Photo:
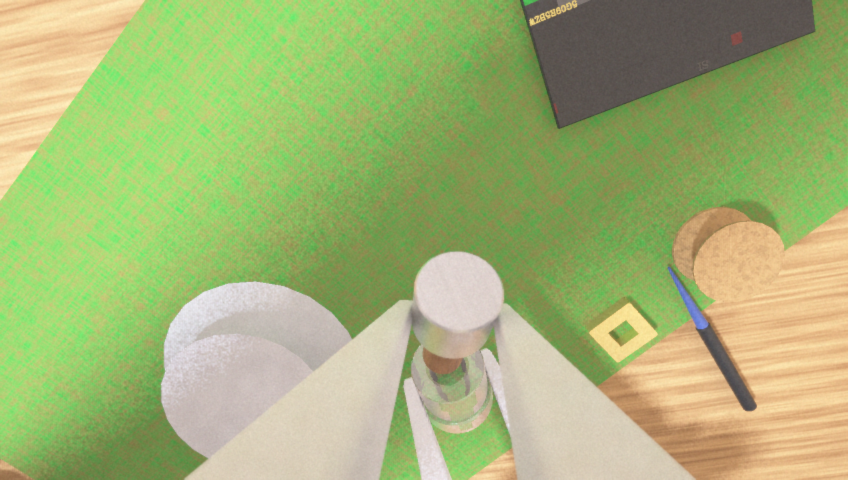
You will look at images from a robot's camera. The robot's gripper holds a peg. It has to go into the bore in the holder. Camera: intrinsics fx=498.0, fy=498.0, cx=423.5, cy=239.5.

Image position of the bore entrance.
(447, 366)
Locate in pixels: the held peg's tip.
(442, 354)
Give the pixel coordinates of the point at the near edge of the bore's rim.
(452, 383)
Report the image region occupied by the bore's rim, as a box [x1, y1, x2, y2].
[428, 348, 465, 384]
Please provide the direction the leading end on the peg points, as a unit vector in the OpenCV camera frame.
[-0.05, 0.52, 0.85]
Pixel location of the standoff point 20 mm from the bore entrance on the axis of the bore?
(439, 343)
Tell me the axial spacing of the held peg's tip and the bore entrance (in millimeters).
17.3 mm
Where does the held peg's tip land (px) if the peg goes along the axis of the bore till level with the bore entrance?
(448, 373)
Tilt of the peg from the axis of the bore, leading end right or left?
Left
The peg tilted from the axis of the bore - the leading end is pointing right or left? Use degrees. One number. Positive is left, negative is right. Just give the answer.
10.6
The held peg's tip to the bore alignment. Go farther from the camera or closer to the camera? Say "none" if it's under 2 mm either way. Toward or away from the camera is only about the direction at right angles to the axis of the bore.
Farther
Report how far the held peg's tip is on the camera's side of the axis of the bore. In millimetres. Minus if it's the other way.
2.7
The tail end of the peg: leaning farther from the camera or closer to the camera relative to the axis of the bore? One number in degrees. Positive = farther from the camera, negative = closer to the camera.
-6.4
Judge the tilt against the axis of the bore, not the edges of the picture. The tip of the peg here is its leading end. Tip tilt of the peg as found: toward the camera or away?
As found, the tip is tilted 6.4° away from the camera.
